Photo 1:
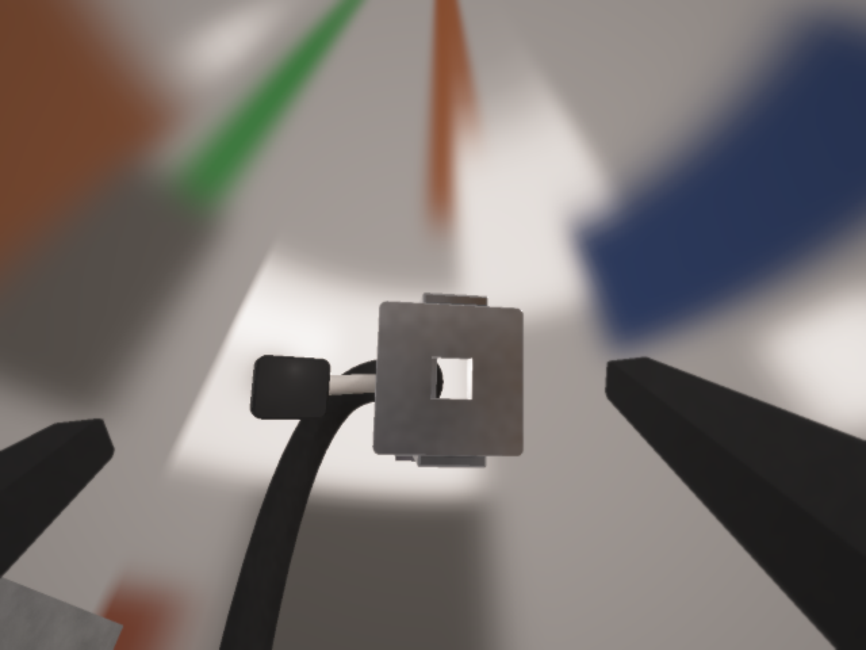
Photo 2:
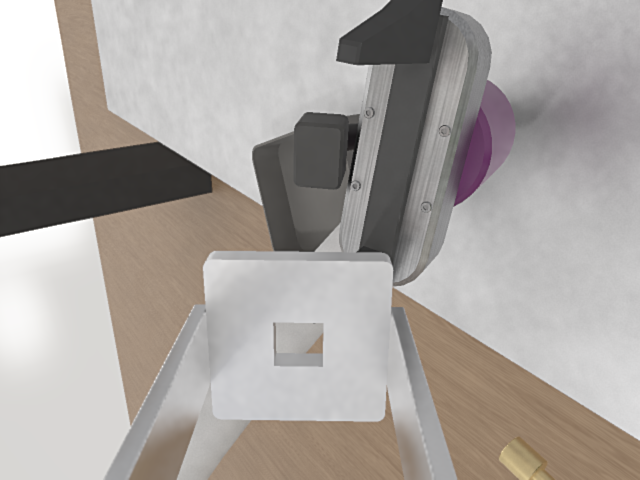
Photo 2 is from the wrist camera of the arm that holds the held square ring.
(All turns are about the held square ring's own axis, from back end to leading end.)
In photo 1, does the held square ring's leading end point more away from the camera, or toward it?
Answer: toward
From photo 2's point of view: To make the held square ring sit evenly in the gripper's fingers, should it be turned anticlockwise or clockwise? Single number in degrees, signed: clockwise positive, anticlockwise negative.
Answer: 0.0
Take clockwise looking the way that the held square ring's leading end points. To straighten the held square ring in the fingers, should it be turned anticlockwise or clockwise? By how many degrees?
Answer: 0.0 degrees
